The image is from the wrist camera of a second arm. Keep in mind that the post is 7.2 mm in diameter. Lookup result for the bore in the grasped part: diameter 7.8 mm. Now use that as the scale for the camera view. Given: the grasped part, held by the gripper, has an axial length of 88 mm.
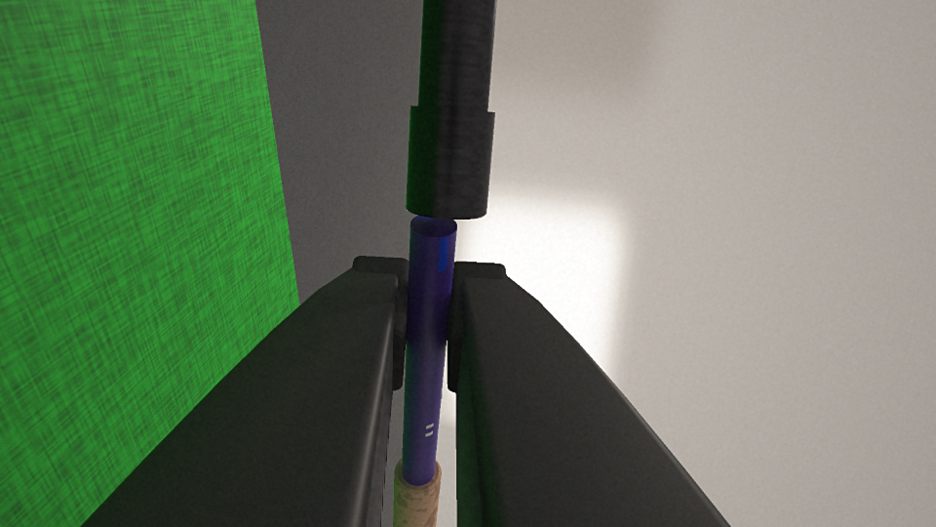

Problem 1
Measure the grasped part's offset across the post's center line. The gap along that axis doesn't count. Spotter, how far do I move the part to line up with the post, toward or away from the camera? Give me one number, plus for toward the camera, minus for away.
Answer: -1.7 mm
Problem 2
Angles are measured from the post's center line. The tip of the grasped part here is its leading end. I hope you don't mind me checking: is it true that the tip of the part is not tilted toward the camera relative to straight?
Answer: No
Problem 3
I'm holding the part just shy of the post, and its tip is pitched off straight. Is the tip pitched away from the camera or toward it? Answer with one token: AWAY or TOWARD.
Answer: TOWARD
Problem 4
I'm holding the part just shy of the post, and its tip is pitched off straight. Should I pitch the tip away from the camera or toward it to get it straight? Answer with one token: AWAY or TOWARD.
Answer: AWAY
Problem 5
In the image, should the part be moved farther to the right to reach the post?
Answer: No
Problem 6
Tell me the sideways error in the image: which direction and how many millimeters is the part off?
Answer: Right, 1.7 mm
